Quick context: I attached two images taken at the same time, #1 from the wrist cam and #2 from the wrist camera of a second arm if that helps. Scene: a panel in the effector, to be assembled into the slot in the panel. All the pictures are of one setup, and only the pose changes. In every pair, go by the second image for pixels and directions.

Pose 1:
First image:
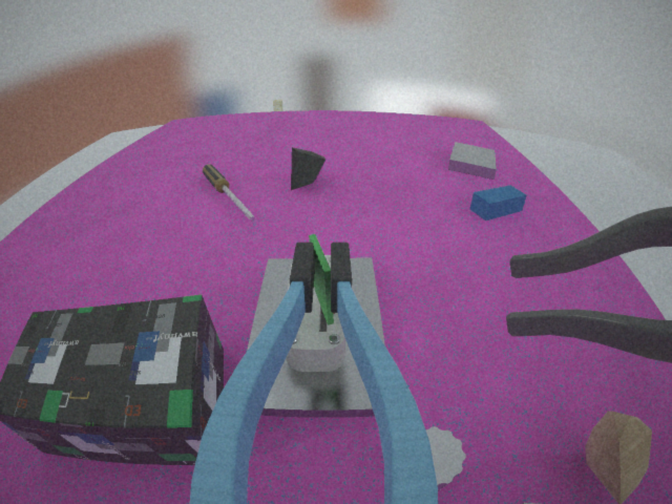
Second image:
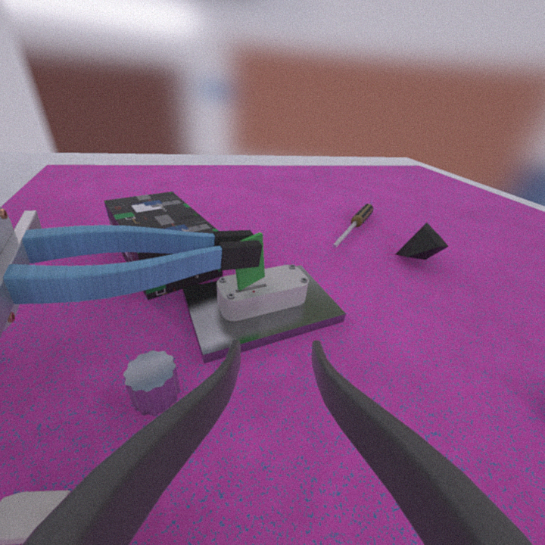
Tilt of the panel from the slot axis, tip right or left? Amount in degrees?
6° right
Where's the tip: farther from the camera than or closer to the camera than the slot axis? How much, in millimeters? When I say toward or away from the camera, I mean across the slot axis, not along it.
0 mm
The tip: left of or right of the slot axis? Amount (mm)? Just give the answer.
0 mm
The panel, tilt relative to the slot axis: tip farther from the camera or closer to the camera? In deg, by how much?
2° farther
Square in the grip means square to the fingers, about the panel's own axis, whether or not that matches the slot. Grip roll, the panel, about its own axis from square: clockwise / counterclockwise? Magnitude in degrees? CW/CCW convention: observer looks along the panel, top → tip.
18° counterclockwise
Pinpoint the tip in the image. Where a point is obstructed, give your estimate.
(251, 282)
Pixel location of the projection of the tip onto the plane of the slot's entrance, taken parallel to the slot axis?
(251, 287)
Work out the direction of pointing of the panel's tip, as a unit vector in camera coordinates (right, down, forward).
[0.02, 0.80, 0.59]

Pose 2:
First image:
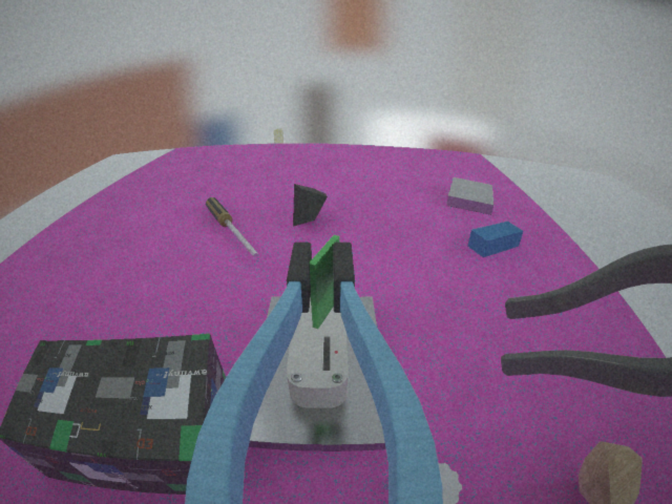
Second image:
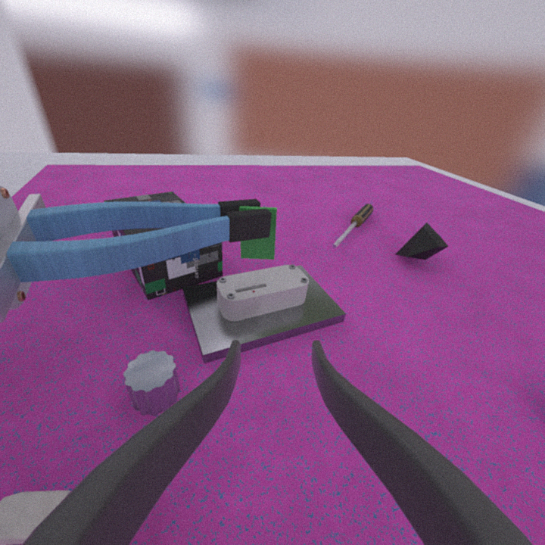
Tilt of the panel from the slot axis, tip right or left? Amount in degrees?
3° right
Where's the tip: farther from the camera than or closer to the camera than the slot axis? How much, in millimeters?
1 mm farther
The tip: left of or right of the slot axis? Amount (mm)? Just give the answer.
3 mm right
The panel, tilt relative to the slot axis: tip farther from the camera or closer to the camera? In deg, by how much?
1° farther
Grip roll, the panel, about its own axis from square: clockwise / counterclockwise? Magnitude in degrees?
25° clockwise
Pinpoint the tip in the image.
(257, 258)
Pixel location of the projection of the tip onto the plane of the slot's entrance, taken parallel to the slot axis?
(255, 286)
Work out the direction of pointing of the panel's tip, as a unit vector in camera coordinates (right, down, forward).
[-0.04, 0.81, 0.58]
